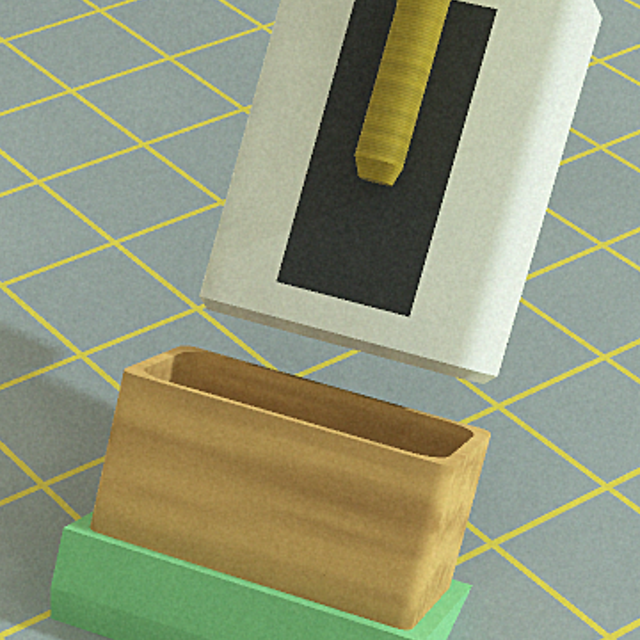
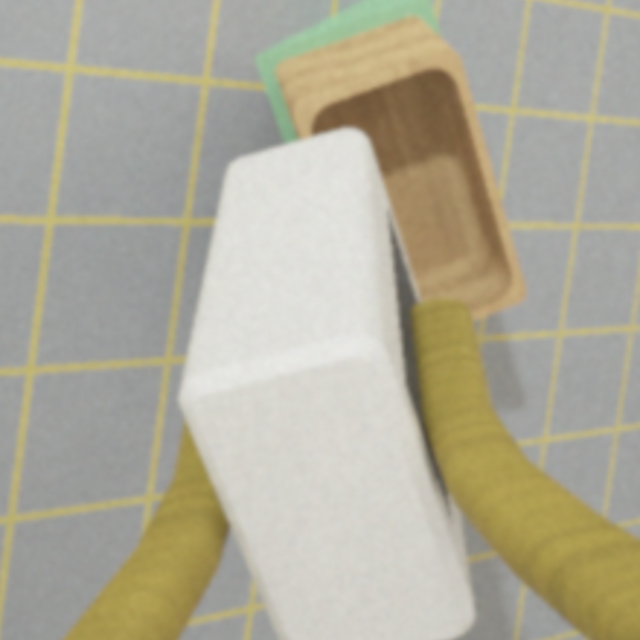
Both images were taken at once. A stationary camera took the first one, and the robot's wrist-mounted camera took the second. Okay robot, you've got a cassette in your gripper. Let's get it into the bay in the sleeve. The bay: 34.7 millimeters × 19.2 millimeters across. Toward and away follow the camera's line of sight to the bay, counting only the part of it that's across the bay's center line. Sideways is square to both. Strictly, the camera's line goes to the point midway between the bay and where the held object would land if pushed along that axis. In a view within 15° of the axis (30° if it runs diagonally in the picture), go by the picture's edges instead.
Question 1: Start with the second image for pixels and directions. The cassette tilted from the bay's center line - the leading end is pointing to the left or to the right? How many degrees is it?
right, 10 degrees
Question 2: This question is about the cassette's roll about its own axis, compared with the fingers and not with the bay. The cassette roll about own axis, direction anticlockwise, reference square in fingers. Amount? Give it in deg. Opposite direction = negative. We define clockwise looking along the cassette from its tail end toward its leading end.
0
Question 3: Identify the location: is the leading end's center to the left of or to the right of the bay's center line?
left
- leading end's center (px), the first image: [346, 346]
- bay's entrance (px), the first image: [309, 401]
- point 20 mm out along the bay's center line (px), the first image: [352, 224]
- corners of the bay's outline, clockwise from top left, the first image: [135, 372], [191, 348], [479, 430], [443, 461]
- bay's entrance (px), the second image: [415, 207]
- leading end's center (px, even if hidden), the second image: [332, 257]
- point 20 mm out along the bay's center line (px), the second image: [460, 280]
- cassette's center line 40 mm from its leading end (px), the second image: [333, 487]
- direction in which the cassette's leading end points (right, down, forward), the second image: [0.00, -0.33, 0.94]
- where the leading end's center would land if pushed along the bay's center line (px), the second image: [326, 241]
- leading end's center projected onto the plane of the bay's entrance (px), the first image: [336, 384]
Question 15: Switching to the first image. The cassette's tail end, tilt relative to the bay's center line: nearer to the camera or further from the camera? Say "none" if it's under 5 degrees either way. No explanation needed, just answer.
further
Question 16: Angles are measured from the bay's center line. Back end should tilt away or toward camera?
toward
